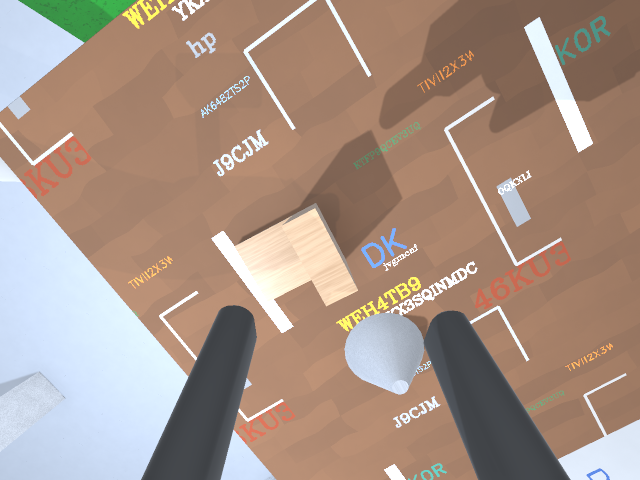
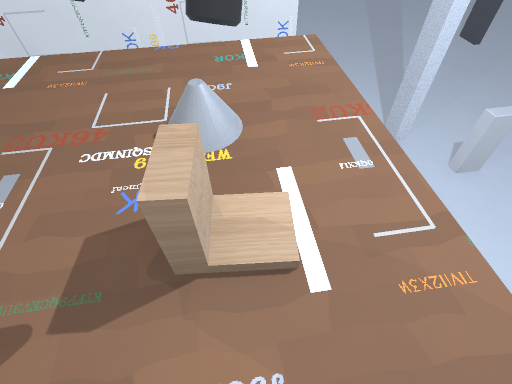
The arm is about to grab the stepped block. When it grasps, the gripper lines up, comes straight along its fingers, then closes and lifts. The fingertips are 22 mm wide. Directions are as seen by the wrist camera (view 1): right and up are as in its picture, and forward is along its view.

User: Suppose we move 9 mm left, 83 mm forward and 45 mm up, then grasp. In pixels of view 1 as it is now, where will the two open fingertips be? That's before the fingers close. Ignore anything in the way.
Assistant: [273, 220] and [363, 223]

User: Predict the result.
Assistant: It's held firmly, and lifts cleanly.
